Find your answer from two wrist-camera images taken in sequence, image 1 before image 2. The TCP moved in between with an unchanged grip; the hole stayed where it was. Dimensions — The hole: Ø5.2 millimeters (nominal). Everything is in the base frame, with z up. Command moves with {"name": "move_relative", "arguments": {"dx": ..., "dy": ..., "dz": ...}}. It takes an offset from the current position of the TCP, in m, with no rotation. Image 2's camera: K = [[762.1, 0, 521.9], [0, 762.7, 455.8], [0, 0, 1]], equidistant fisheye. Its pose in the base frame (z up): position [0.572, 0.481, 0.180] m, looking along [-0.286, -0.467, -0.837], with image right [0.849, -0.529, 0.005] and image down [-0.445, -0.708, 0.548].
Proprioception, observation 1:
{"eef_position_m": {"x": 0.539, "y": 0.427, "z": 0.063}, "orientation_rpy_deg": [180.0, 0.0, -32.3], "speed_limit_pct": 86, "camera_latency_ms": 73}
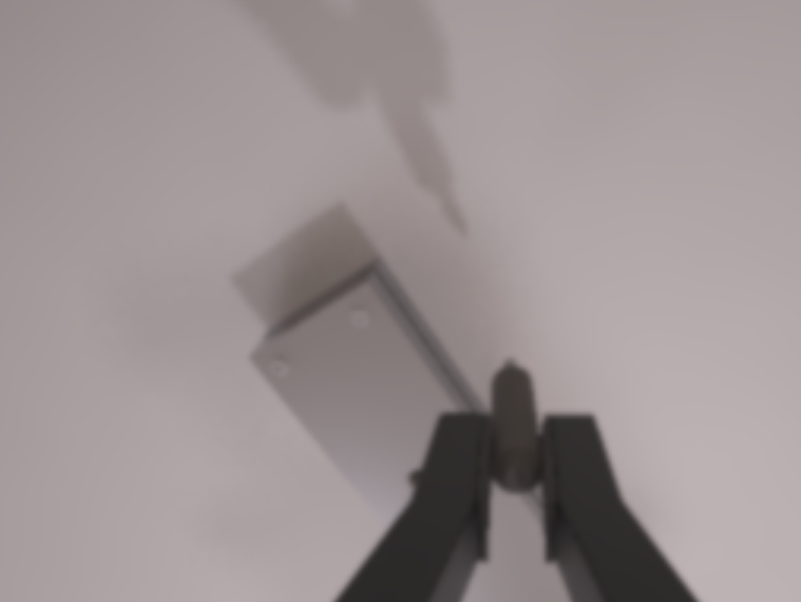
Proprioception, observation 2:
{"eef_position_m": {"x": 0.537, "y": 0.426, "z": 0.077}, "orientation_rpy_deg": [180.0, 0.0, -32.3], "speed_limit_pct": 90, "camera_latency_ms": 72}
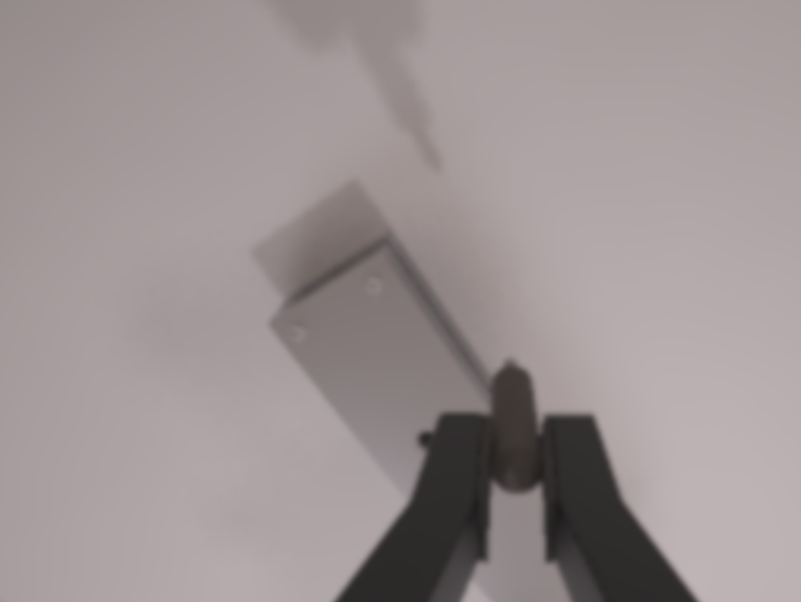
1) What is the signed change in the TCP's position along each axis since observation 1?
{"x": -0.002, "y": -0.001, "z": 0.014}

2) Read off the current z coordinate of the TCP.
0.077 m

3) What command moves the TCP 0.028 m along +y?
{"name": "move_relative", "arguments": {"dx": 0.000, "dy": 0.028, "dz": 0.000}}
